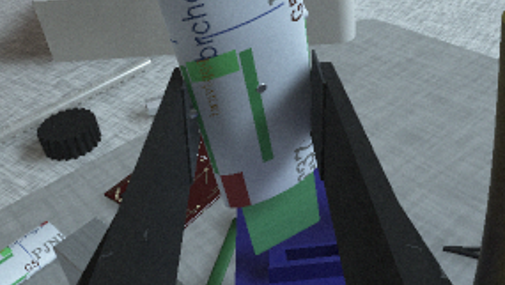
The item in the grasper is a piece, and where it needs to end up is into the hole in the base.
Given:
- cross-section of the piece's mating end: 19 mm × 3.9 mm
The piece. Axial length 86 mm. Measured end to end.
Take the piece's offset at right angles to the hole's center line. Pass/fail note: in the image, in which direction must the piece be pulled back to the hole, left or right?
Right
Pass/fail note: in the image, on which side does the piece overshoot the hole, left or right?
Left
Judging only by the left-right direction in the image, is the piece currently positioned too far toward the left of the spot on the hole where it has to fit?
Yes
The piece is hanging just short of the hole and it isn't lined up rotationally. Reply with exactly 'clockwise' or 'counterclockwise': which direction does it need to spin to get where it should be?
clockwise
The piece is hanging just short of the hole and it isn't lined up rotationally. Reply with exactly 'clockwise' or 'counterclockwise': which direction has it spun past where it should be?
counterclockwise
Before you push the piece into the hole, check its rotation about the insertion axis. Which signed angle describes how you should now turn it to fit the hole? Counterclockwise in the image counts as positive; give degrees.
-24°
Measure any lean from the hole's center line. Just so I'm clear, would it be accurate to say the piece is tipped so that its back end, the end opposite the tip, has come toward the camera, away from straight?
Yes
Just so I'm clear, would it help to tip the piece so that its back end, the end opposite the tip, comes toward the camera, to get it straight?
No
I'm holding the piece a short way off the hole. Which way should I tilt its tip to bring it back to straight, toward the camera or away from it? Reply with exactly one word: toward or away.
toward
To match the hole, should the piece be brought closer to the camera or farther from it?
Closer
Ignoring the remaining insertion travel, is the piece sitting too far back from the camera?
Yes.
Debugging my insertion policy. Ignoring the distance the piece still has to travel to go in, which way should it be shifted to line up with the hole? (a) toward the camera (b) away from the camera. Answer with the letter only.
a
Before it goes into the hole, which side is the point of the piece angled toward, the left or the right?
It's angled toward the right.
